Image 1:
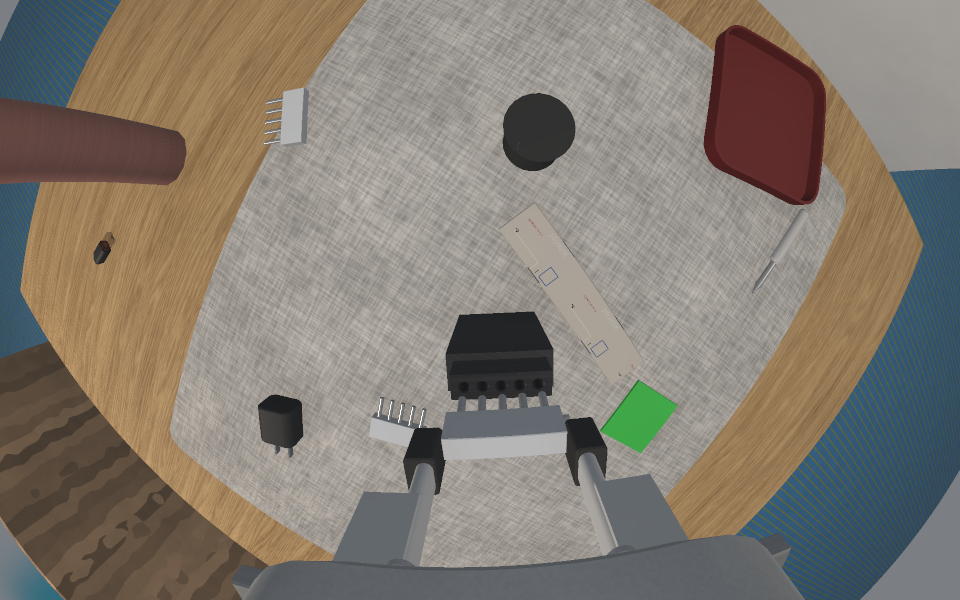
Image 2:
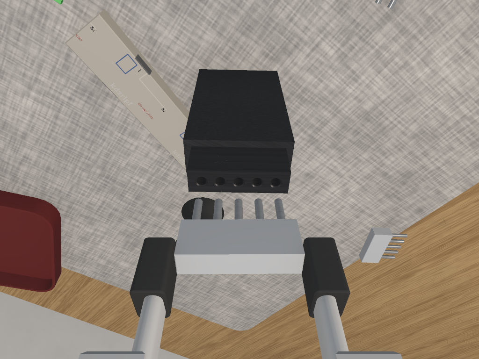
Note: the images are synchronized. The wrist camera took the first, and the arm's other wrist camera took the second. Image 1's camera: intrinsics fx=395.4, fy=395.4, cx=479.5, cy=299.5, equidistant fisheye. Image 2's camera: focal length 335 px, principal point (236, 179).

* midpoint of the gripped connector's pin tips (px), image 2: (238, 201)
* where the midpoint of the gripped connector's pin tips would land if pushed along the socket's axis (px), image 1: (501, 385)
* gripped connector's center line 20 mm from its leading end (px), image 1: (503, 425)
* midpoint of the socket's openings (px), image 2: (238, 182)
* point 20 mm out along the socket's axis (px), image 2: (238, 215)
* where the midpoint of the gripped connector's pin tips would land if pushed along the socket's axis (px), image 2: (238, 182)
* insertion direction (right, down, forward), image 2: [0.00, -0.63, 0.78]
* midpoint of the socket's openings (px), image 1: (501, 385)
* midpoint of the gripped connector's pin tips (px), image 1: (502, 397)
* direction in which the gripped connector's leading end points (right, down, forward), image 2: [-0.01, -0.55, 0.83]
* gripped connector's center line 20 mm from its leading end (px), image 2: (239, 235)

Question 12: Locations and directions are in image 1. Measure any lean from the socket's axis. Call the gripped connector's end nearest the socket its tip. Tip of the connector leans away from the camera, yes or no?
No

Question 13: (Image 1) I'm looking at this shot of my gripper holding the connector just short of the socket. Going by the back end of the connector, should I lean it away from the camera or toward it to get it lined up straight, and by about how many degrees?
Toward the camera, 6°
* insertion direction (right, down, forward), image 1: [0.03, -0.18, 0.98]
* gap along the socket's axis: 12.1 mm
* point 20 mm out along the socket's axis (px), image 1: (502, 406)
